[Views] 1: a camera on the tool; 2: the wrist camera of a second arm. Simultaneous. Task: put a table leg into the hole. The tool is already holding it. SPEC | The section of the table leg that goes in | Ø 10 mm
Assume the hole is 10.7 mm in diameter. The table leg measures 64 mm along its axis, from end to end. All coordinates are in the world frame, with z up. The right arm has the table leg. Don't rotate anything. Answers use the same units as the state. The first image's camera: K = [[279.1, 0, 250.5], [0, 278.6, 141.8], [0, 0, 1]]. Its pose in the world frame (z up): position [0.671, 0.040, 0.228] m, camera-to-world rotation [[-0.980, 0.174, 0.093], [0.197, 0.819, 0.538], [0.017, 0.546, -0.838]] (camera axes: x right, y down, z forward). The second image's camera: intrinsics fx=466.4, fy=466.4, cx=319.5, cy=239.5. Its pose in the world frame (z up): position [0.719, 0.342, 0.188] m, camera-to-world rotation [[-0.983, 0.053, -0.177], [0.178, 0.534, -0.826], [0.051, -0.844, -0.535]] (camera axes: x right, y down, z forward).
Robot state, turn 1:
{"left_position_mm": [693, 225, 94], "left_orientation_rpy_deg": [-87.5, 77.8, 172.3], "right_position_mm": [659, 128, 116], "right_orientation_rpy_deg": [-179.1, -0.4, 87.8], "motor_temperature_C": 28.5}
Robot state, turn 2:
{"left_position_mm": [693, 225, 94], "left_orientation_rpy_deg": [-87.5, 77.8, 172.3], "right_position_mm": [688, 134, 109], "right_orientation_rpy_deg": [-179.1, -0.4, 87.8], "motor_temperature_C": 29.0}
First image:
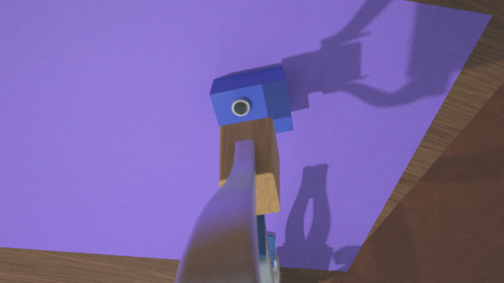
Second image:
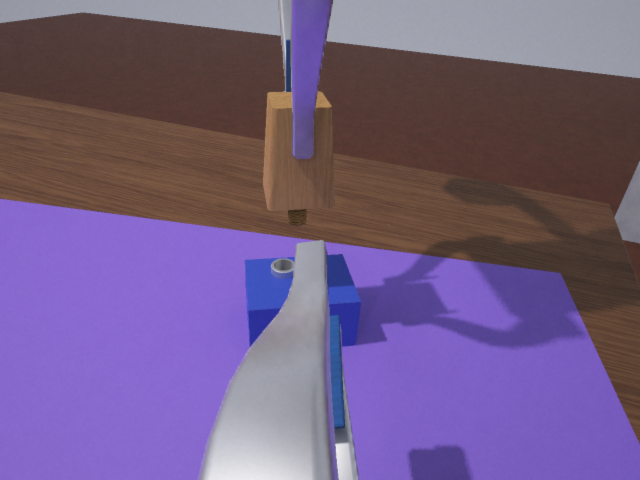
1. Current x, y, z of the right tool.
[688, 134, 109]

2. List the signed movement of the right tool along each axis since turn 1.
[29, 6, -7]
